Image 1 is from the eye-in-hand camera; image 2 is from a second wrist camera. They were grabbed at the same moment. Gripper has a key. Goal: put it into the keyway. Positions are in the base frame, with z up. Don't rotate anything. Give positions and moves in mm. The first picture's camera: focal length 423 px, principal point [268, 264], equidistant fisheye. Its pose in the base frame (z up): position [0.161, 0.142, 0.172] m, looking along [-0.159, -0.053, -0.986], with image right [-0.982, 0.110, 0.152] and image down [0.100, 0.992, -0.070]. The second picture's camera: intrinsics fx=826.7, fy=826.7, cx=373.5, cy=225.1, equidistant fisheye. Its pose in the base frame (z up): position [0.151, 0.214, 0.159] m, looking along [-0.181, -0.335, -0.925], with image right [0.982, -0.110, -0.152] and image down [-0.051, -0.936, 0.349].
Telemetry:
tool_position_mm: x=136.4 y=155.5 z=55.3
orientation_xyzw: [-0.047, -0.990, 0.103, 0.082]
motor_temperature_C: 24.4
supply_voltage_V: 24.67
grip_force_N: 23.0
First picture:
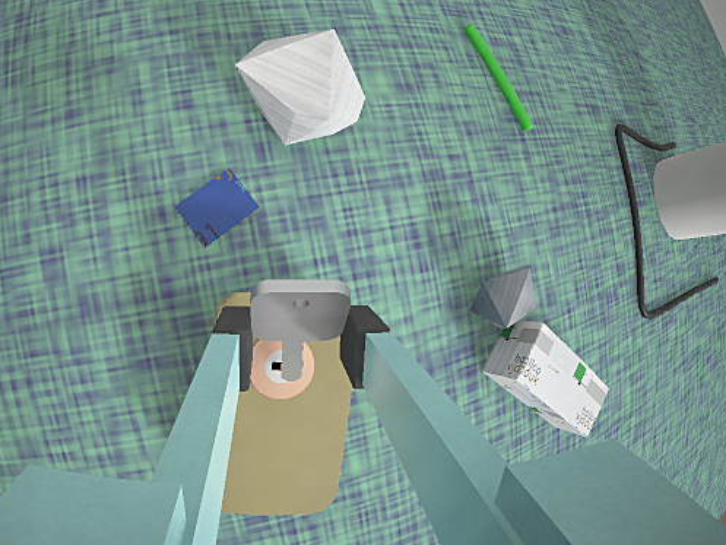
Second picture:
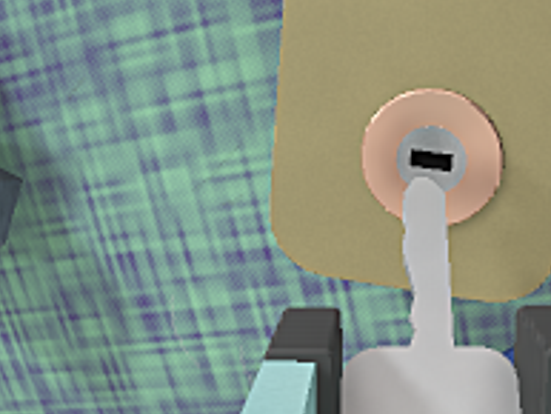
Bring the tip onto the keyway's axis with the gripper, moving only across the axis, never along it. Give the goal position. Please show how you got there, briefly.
Now at x=136.4 y=155.5 z=55.3
Move by x=0.1 y=-1.2 z=0.0
x: 136.4 + 0.1 = 136.5
y: 155.5 - 1.2 = 154.3
z: 55.3 + 0.0 = 55.3
Answer: x=136.5 y=154.3 z=55.3

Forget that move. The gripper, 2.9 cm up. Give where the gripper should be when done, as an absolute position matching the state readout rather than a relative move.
x=136.4 y=155.5 z=84.3
